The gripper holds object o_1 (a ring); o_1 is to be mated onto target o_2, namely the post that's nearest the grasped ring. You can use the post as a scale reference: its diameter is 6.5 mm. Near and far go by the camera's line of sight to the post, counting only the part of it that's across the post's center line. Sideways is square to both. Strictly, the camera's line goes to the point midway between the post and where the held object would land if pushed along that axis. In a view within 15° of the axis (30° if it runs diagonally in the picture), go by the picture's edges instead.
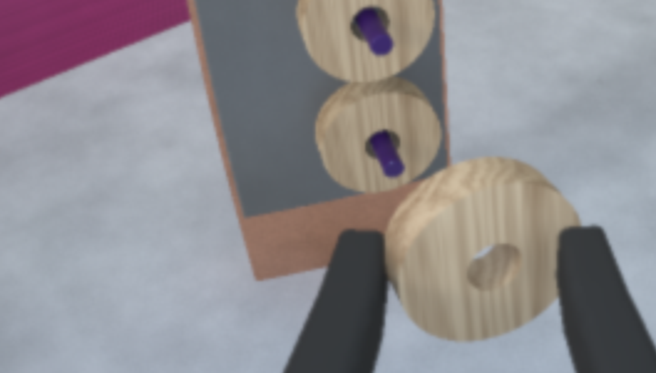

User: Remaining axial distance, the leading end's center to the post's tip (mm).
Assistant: 65.4 mm
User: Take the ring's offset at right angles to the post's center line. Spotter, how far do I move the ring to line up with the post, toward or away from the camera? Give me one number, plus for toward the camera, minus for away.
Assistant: +8.8 mm
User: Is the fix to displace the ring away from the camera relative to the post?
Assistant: No
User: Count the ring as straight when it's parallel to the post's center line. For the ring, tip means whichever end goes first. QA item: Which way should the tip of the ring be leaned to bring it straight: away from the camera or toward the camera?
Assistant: The tip should be leaned 7° toward the camera.
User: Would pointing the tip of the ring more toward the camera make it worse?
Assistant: No
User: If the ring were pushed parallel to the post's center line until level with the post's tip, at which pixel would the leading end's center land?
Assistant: (384, 76)
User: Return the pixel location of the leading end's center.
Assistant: (473, 237)
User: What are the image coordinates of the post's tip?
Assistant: (382, 46)
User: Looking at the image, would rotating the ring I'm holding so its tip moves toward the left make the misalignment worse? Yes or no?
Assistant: Yes
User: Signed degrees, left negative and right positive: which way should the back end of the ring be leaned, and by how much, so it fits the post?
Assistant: -3°
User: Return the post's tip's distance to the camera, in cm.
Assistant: 20.0 cm
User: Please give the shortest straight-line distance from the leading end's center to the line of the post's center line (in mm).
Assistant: 9.3
